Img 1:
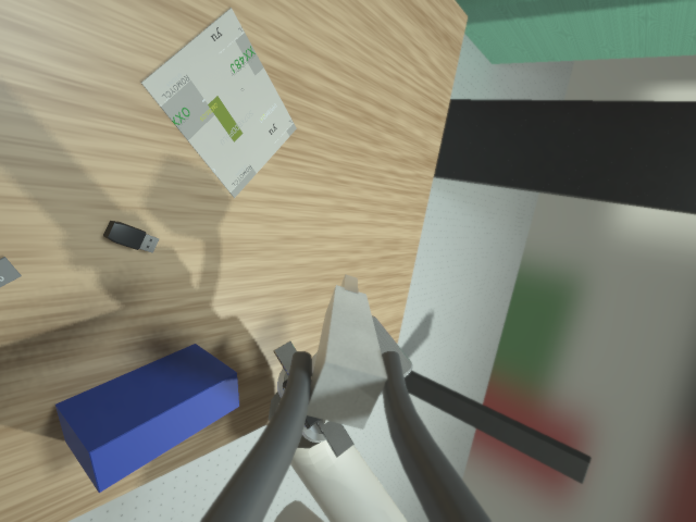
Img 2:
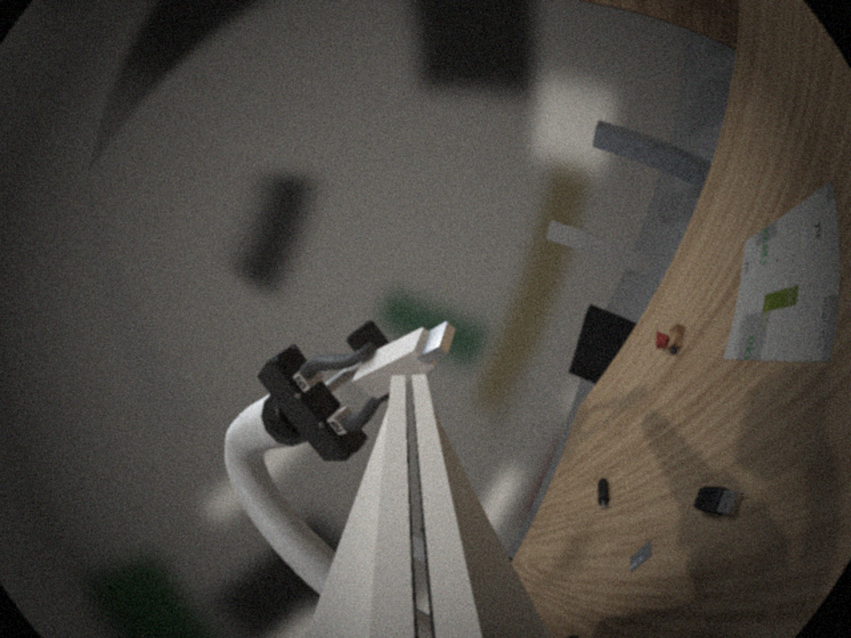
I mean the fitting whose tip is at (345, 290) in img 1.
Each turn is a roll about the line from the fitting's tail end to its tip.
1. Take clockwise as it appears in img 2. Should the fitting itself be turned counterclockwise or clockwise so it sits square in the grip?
clockwise
